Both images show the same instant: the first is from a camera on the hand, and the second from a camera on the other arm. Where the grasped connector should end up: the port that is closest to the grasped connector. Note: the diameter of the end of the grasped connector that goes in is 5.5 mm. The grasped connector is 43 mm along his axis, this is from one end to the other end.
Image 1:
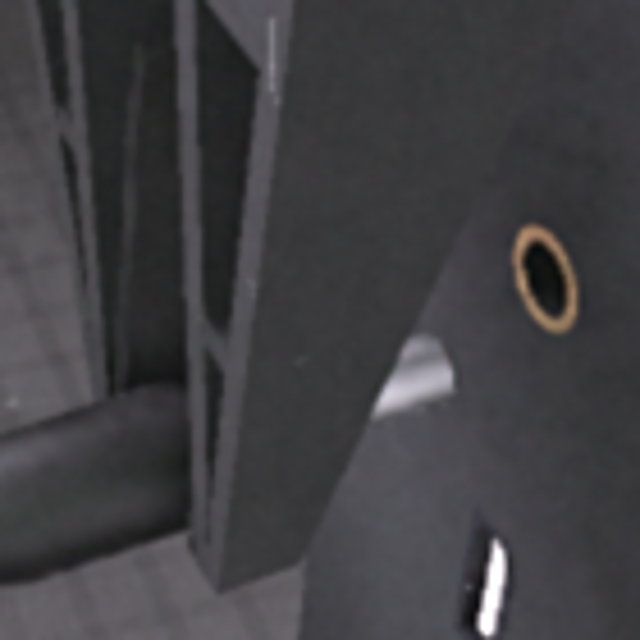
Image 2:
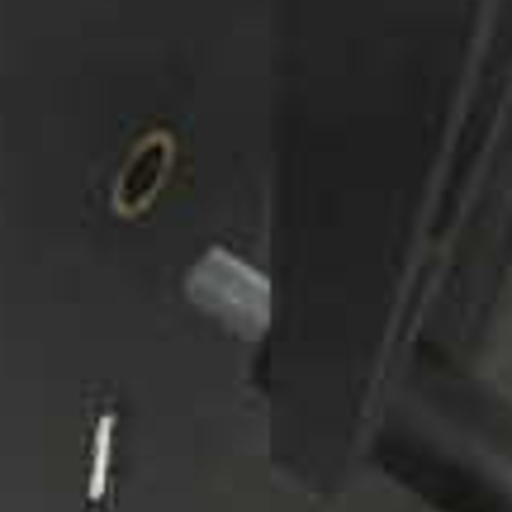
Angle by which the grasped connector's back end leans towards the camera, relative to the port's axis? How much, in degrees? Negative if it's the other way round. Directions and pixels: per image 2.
1

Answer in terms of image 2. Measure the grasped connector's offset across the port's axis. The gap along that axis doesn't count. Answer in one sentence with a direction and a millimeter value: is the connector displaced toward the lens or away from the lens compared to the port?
It is displaced 4.0 mm away from the lens.

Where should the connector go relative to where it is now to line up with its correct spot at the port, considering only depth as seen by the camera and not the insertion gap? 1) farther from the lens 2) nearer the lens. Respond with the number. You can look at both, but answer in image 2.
2

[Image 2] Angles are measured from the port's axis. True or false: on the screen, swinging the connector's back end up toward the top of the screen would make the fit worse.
False

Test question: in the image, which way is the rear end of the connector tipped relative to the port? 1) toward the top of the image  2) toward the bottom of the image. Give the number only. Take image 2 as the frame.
2
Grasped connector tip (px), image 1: [444, 365]
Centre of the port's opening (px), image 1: [545, 279]
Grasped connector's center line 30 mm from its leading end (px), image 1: [81, 487]
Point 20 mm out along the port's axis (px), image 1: [309, 362]
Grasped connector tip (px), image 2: [197, 271]
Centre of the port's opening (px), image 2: [143, 174]
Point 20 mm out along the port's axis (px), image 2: [325, 280]
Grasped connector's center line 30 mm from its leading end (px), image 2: [468, 448]
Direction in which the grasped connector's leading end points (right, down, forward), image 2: [-0.71, -0.58, 0.41]
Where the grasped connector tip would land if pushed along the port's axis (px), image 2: [132, 232]
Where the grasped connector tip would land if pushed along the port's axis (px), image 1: [529, 334]

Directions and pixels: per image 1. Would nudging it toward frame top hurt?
No

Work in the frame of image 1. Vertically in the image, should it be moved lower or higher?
Higher
